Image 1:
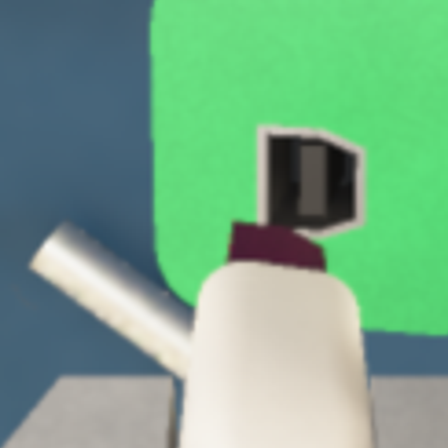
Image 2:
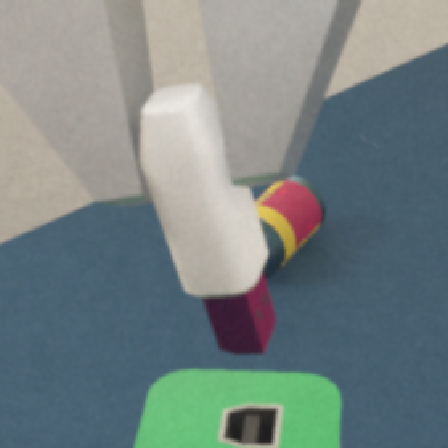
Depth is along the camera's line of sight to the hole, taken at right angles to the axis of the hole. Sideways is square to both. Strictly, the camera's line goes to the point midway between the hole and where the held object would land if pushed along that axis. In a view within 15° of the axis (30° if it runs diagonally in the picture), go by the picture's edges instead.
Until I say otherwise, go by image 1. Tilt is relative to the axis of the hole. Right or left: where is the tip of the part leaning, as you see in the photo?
left
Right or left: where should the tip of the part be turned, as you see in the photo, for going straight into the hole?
right
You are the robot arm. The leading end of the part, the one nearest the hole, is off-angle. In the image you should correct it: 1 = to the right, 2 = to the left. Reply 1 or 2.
1
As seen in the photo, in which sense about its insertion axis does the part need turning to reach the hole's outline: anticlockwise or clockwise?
anticlockwise
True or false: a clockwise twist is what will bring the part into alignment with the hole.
False
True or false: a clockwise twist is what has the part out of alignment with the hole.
True
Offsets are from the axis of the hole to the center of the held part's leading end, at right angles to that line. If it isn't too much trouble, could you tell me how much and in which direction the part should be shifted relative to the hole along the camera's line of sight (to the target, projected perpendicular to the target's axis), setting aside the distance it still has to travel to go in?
1.5 mm toward the camera
